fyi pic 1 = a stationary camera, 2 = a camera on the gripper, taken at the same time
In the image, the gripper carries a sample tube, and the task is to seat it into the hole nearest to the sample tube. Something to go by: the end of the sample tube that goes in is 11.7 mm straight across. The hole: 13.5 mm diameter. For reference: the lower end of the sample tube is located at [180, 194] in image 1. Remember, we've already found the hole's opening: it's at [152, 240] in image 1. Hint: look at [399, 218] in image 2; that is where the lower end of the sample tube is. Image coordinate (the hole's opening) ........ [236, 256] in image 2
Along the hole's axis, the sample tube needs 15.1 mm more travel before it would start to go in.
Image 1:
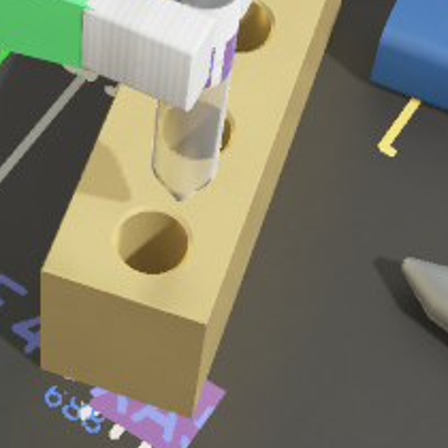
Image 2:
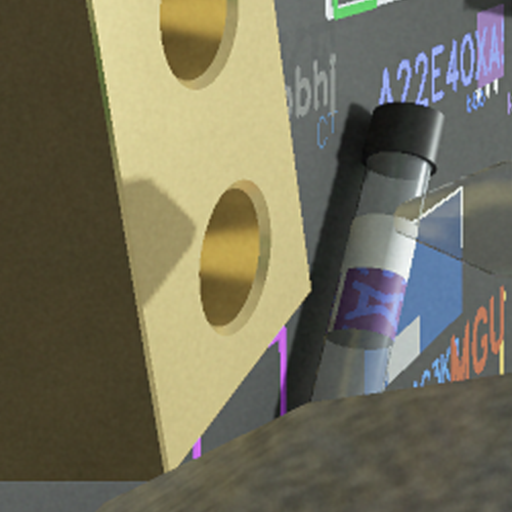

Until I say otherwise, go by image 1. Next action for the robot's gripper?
Shift the sample tube 4.2 mm left and 1.3 mm toward the camera. Then slide it straight in.
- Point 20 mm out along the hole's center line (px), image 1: [157, 183]
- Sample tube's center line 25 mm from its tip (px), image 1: [189, 118]
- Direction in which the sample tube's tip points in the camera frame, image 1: [-0.04, 0.54, 0.84]
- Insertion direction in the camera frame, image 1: [-0.04, 0.54, 0.84]
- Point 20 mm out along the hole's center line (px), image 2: [436, 256]
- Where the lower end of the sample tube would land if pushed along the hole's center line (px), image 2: [251, 218]
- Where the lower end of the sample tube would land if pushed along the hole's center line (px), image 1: [175, 236]
